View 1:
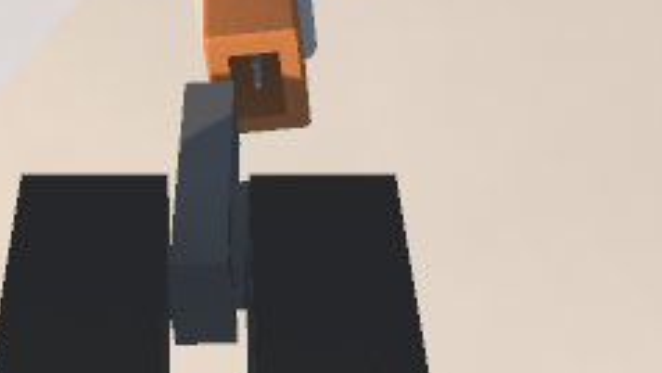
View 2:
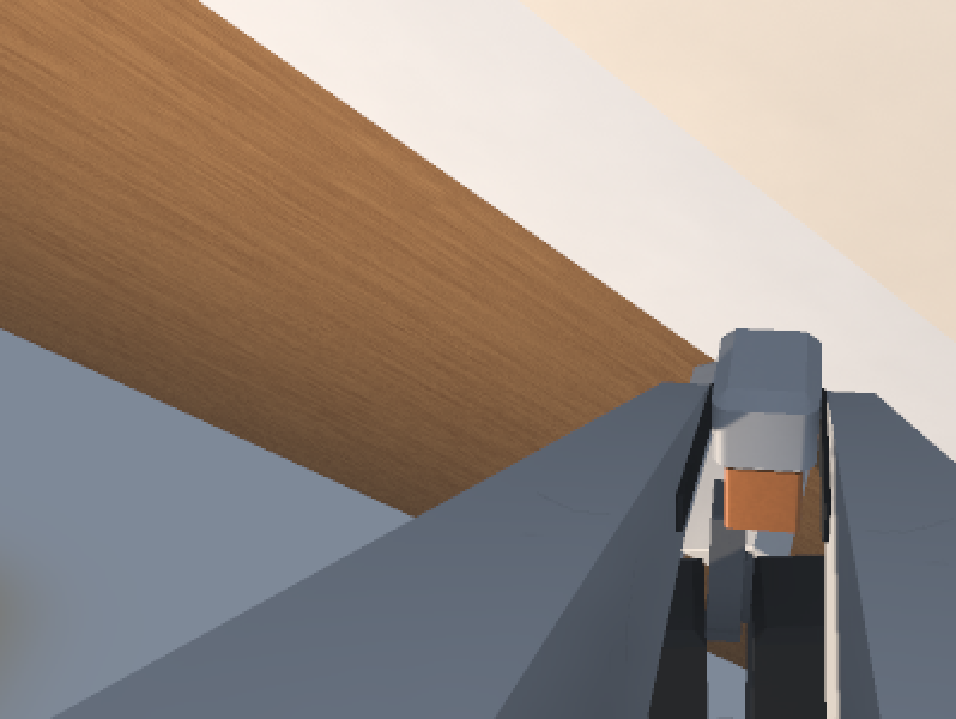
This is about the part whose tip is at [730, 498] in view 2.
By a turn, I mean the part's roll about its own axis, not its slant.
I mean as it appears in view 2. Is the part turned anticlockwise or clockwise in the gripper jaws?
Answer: clockwise

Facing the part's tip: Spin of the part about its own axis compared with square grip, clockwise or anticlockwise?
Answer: clockwise

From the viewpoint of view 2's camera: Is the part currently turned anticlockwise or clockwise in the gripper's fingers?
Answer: clockwise
